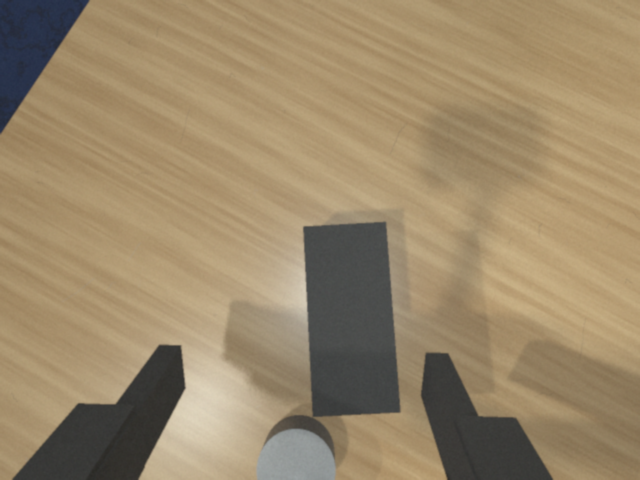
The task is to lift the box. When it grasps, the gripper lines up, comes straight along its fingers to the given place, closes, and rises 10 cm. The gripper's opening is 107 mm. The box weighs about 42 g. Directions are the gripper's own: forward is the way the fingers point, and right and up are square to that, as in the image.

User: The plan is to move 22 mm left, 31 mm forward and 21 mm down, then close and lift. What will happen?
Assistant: A finger hits the box on the way in.

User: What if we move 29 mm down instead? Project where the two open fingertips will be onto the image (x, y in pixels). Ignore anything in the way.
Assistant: [189, 418] and [416, 425]
